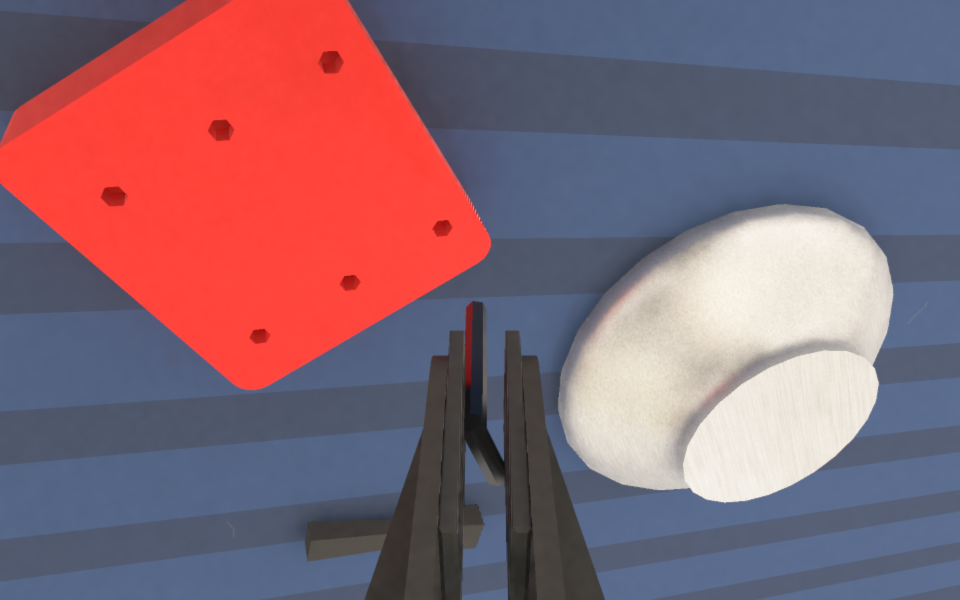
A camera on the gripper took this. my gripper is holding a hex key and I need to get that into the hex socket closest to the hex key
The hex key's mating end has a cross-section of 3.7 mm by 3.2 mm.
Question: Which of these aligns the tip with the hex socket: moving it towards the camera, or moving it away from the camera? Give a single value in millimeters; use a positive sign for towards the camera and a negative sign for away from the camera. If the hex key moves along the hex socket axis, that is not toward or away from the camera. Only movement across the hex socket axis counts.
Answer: +6.3
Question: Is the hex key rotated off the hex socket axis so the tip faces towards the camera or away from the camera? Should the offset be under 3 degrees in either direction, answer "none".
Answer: Away
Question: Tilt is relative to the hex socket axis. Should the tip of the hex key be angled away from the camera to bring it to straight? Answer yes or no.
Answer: no
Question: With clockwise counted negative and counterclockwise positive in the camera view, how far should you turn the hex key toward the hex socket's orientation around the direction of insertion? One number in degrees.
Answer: +7°
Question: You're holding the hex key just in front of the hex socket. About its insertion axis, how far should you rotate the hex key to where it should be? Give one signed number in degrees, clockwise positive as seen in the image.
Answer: -7°
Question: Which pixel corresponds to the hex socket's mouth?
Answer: (442, 228)
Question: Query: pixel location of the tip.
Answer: (476, 308)
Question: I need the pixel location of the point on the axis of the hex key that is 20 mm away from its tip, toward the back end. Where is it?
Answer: (475, 383)
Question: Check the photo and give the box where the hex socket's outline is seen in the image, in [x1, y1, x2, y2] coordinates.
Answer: [432, 219, 452, 236]
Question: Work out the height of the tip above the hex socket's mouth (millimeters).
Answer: 17.8
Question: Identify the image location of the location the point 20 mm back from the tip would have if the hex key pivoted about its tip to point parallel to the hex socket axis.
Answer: (510, 384)
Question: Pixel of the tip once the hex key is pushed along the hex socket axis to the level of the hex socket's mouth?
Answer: (451, 252)
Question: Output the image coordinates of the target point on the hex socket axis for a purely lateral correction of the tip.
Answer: (466, 282)
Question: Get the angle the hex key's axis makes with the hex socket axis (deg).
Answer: 17
